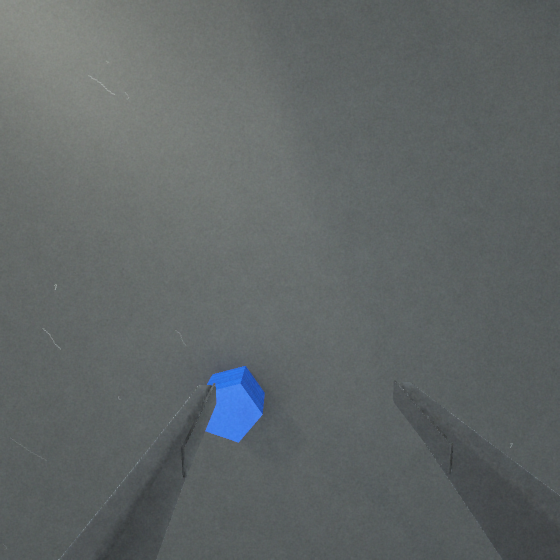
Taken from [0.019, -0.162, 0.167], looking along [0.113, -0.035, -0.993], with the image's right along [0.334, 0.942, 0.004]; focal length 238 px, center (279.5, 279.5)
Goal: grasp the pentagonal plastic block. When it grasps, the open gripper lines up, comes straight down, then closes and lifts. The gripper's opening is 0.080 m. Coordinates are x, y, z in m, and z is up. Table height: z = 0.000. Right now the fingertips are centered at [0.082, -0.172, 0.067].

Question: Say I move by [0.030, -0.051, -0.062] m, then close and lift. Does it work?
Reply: Yes

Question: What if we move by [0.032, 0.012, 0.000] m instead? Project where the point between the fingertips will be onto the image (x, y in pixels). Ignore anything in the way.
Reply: [351, 444]

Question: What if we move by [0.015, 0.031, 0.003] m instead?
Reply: [381, 404]
